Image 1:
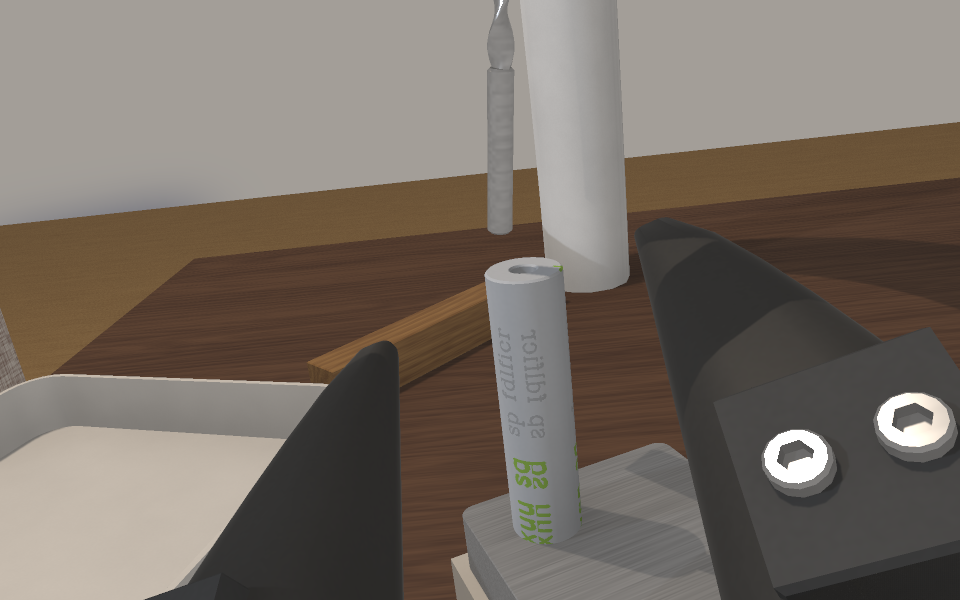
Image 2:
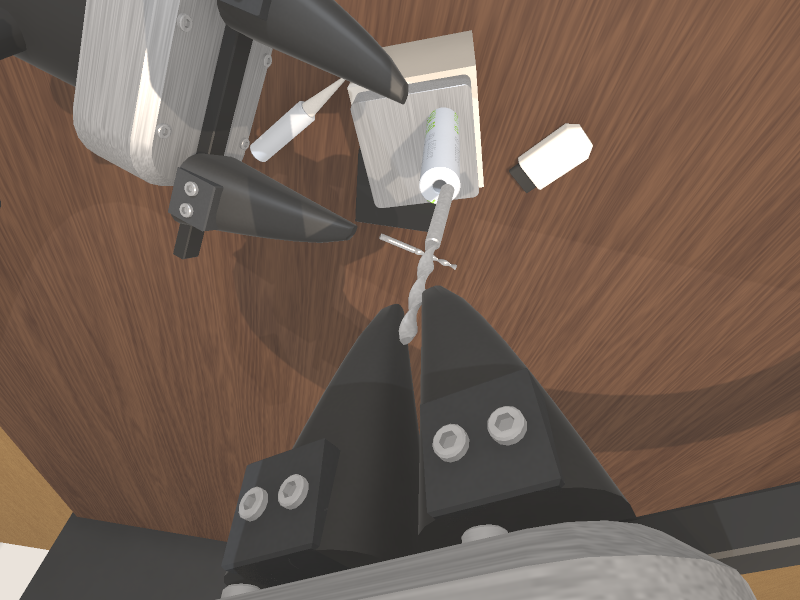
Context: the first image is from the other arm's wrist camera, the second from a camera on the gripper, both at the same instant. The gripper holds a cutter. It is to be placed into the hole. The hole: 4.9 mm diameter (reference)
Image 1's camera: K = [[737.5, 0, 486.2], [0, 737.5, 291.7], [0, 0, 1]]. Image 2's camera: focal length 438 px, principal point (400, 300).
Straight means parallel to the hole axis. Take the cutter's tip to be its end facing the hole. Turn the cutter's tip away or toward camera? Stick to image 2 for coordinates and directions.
away
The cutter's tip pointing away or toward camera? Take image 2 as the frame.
toward
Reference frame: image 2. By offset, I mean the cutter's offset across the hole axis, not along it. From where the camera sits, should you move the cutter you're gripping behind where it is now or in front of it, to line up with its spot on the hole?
Behind
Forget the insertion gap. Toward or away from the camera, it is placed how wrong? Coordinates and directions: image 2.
Too much toward the camera
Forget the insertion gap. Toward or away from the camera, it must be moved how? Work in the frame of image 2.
Away from the camera
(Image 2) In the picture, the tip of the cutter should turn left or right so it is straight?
left
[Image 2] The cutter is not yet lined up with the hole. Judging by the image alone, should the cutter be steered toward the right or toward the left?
Toward the left
